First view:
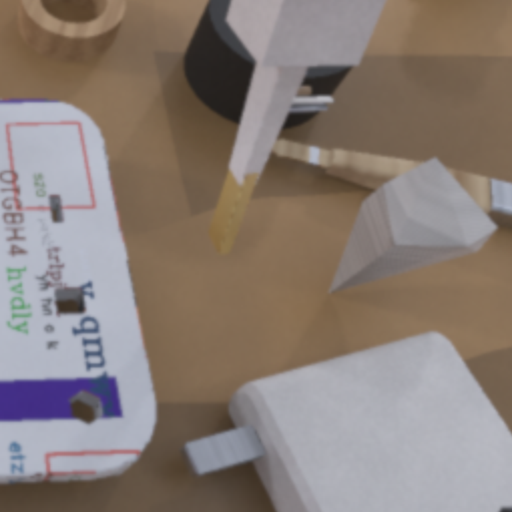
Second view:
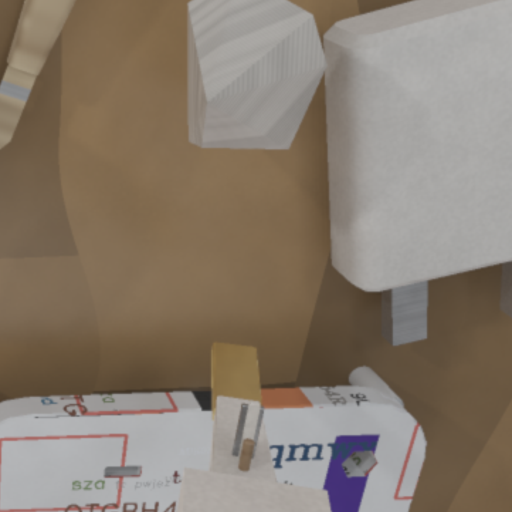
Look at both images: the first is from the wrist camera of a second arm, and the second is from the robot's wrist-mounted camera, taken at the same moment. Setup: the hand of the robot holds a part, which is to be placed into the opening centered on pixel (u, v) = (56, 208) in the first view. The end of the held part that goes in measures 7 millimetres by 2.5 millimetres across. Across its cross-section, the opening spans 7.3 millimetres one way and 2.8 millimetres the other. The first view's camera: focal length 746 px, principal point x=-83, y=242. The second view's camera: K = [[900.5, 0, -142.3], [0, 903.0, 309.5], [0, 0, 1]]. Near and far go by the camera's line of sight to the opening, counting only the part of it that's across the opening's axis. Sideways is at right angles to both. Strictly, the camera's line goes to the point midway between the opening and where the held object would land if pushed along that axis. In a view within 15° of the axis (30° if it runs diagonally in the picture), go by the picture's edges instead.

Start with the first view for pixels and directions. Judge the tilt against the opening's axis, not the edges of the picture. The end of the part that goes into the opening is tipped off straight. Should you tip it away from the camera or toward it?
away
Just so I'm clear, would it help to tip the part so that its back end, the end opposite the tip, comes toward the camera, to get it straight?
Yes
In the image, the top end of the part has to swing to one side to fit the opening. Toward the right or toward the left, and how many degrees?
Toward the right, 10.3°
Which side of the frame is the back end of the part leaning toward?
Left
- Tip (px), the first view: x=218, y=243
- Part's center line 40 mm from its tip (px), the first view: x=277, y=73
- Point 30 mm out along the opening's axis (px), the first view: x=83, y=125
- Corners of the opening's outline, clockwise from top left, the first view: x=48, y=195, x=60, y=194, x=64, y=222, x=52, y=222
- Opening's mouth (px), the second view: x=123, y=471
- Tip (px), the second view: x=233, y=350
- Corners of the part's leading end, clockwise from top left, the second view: x=213, y=341, x=256, y=346, x=254, y=359, x=210, y=353
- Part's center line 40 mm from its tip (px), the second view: x=241, y=497
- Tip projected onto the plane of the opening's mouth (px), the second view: x=218, y=329
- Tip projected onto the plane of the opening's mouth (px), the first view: x=206, y=259
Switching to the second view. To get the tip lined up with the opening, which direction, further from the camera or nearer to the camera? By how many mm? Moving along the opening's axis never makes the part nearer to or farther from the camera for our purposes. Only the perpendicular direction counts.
Further, 20 mm
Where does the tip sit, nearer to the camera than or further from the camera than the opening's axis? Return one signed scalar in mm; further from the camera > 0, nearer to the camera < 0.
-20
